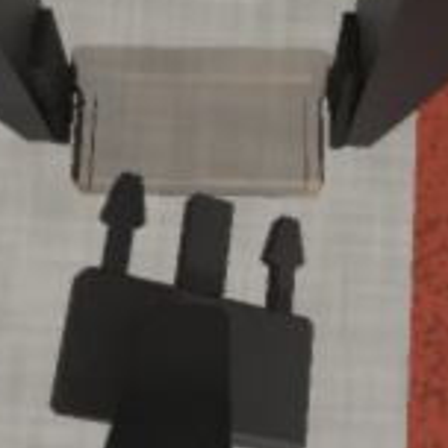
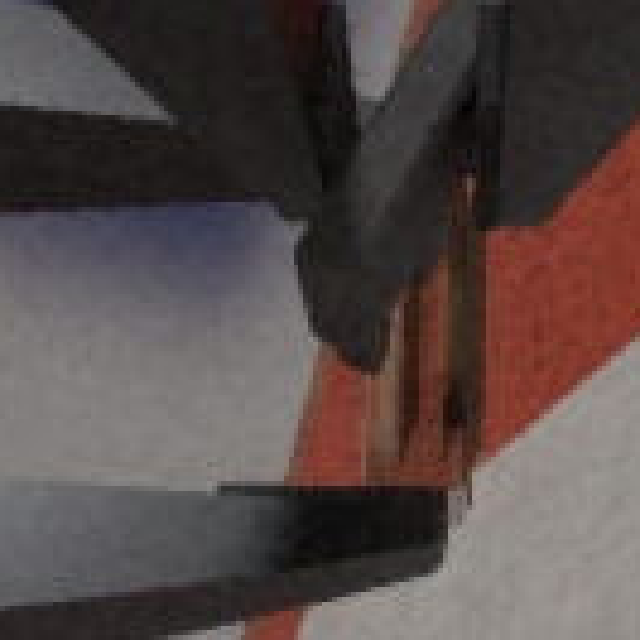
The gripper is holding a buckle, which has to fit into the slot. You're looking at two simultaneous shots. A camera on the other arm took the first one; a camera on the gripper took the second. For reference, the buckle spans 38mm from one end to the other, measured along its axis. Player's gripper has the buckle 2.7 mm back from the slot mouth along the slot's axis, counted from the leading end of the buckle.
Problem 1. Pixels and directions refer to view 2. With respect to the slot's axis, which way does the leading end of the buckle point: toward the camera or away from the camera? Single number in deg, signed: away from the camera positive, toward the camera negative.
7
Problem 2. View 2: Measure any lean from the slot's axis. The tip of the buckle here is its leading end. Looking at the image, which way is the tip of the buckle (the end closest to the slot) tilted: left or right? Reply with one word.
right
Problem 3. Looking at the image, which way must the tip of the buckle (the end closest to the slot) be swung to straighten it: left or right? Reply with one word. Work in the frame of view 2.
left
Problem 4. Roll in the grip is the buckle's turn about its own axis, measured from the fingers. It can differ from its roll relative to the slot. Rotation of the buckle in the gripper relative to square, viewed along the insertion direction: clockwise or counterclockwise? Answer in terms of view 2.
Clockwise
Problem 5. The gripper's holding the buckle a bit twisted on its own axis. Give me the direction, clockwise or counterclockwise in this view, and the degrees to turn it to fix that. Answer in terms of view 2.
Counterclockwise, 25°
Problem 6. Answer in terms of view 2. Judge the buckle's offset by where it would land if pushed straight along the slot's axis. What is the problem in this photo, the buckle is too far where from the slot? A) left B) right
A
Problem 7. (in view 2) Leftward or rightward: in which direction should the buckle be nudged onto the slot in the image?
Rightward
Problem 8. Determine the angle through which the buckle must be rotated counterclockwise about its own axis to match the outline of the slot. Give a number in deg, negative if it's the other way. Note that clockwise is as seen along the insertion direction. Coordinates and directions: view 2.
25
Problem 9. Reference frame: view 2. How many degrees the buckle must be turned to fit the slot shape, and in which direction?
25° counterclockwise
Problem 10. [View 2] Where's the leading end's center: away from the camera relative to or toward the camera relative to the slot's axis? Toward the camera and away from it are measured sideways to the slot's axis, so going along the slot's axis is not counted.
away
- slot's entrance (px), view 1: (198, 189)
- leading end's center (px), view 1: (210, 200)
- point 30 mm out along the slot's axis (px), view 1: (193, 369)
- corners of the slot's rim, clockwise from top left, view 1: (87, 183), (308, 186), (305, 194), (91, 191)
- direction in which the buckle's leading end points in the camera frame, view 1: [0.10, -0.87, 0.48]
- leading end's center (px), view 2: (422, 259)
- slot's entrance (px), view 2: (443, 286)
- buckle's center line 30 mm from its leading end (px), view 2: (416, 144)
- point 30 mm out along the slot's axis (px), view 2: (485, 158)
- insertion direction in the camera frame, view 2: [-0.19, 0.50, 0.84]
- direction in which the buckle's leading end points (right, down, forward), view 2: [-0.04, 0.43, 0.90]
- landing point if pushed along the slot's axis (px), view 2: (419, 269)
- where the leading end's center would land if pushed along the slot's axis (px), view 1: (210, 184)
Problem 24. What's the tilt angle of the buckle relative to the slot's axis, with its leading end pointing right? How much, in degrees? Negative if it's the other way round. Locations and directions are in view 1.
5
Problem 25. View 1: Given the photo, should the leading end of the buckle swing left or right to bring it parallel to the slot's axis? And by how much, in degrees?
left, 5°
